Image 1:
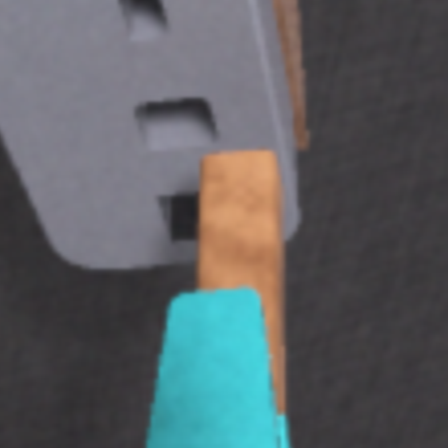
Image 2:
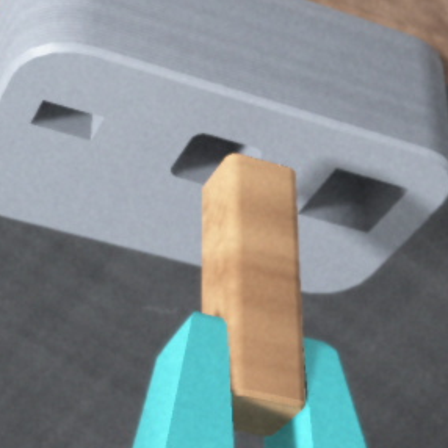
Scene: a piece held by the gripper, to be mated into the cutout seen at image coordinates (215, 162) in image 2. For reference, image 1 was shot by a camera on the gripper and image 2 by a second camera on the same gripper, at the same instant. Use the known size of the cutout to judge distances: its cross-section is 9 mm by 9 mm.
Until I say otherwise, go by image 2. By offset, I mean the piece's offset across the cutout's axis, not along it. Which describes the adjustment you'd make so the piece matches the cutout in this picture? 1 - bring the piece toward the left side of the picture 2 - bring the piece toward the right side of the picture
1

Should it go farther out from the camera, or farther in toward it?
Farther out from the camera, 6.5 mm.

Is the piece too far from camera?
No

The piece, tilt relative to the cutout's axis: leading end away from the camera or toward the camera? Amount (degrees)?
toward, 2°

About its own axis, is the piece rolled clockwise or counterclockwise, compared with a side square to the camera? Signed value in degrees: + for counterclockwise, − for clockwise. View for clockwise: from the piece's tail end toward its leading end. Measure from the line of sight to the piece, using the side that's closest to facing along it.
-26
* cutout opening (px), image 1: (176, 124)
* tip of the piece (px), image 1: (241, 171)
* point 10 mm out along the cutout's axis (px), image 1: (175, 192)
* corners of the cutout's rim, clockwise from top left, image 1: (131, 104), (207, 95), (220, 143), (146, 151)
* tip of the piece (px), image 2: (248, 178)
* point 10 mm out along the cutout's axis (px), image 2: (215, 231)
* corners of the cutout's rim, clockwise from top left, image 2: (196, 130), (266, 150), (233, 192), (166, 174)
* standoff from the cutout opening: 7.5 mm
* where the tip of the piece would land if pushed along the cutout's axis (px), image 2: (247, 126)
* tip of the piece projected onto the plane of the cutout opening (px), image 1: (240, 120)
